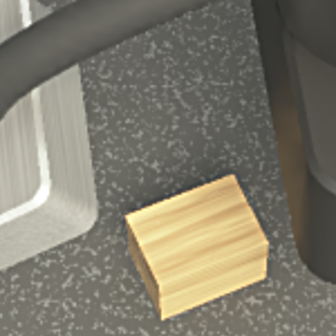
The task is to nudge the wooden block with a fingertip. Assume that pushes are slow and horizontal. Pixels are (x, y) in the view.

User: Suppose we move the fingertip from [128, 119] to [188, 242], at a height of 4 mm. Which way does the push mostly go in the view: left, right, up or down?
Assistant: down

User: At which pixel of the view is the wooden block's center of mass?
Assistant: [197, 247]

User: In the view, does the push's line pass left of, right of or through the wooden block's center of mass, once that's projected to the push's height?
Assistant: Through it

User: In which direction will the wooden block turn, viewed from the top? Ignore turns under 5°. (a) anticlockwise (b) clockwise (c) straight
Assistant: c
